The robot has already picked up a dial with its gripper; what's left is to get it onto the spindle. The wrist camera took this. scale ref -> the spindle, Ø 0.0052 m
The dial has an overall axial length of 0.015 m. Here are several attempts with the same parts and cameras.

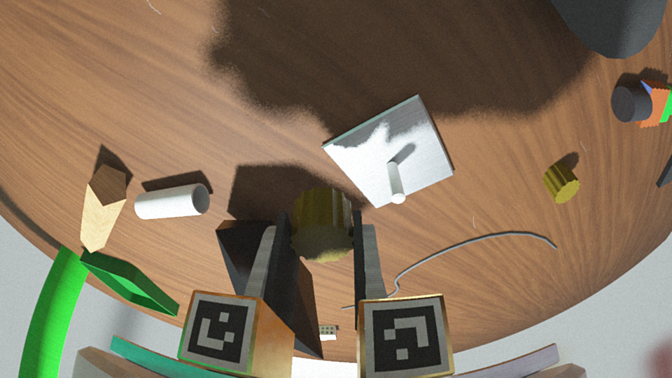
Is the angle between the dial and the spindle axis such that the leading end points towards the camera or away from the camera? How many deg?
away, 4 degrees
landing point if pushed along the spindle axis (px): [323, 193]

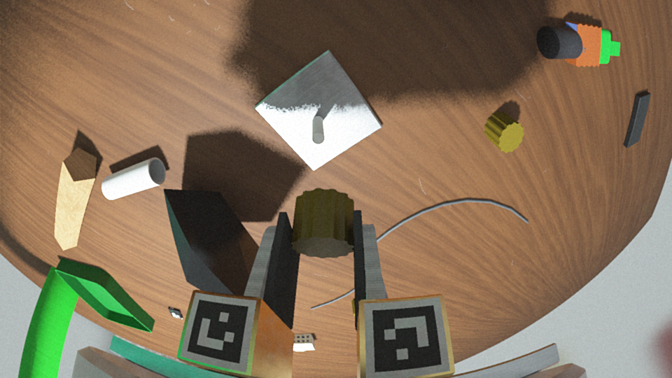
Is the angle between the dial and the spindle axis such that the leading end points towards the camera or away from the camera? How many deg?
towards, 19 degrees
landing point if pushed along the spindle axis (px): [321, 158]
